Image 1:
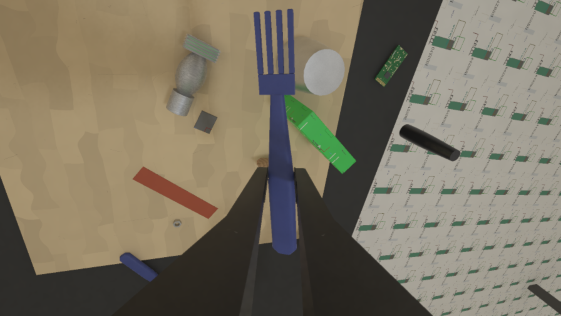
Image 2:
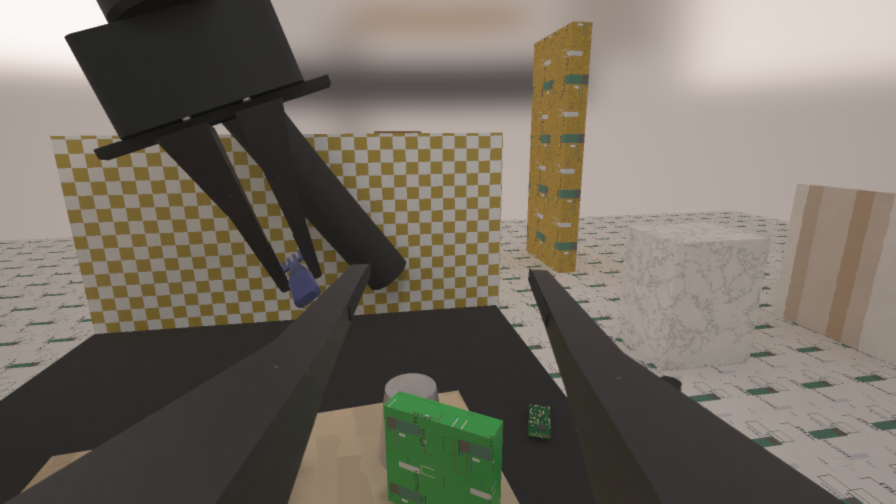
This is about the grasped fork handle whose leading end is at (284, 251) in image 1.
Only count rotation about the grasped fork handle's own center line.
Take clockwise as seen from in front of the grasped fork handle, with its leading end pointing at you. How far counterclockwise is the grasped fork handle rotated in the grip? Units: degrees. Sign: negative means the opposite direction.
14

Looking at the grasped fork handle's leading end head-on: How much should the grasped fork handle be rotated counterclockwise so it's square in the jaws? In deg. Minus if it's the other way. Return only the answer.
-14

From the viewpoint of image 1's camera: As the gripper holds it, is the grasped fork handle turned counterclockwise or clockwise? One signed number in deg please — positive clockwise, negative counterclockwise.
14

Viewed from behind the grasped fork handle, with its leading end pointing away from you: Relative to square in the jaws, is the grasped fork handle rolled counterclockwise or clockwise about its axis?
clockwise
